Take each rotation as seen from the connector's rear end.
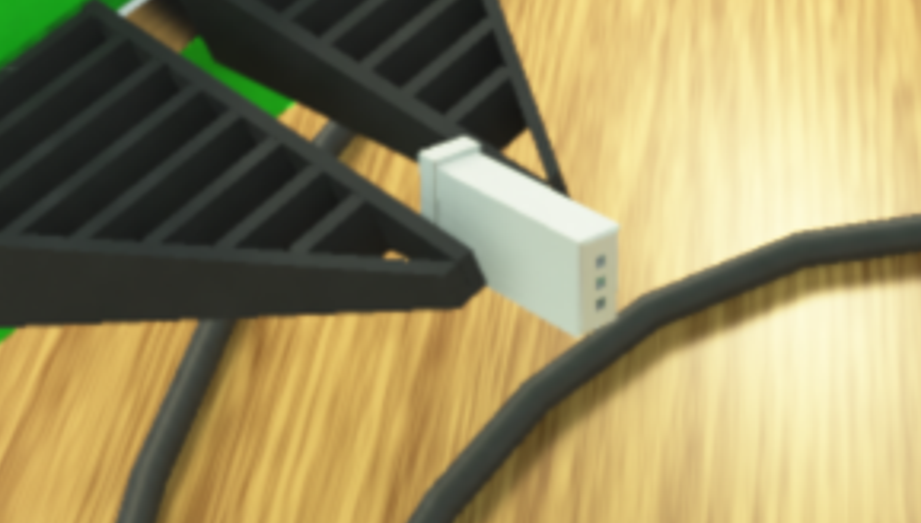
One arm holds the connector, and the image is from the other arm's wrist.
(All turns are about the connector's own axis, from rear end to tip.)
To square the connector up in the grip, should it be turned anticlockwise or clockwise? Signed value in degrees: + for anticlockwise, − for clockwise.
-24
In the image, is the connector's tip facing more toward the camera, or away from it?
Toward
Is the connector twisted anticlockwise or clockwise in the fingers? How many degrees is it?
Anticlockwise, 24°
